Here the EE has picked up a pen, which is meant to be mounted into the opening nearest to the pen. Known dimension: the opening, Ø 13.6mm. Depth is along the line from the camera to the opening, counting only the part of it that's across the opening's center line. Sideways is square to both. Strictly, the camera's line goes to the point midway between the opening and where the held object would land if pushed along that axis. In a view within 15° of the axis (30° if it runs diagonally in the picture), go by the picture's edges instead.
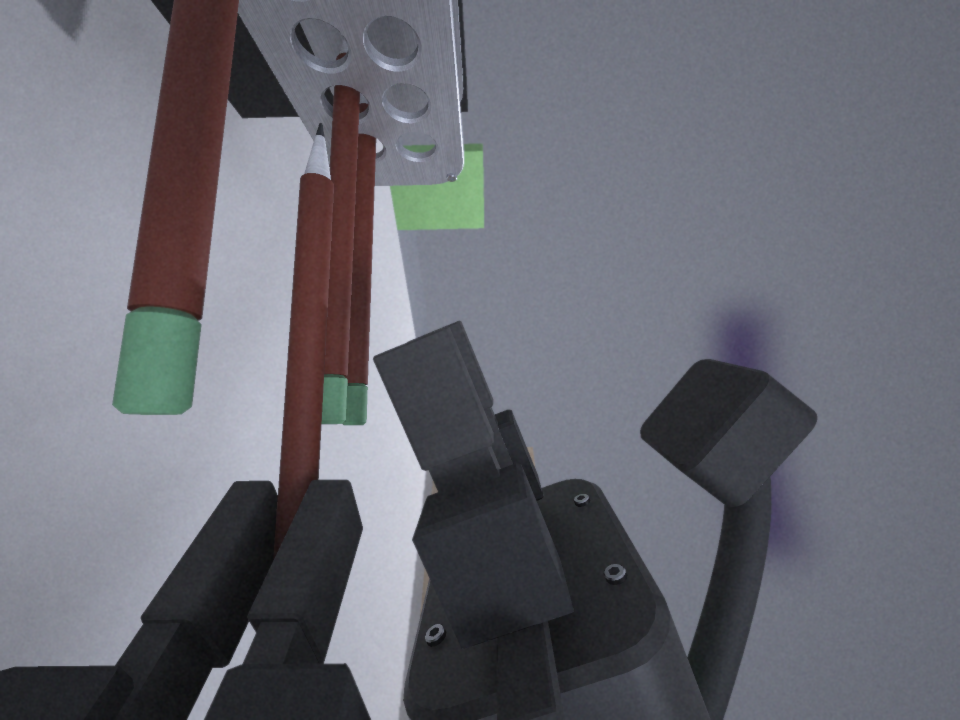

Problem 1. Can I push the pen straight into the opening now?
Yes. It's lined up and straight, so guide it straight in.
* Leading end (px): (320, 123)
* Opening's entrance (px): (321, 47)
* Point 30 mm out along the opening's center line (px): (315, 146)
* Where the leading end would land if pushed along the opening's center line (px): (325, 46)
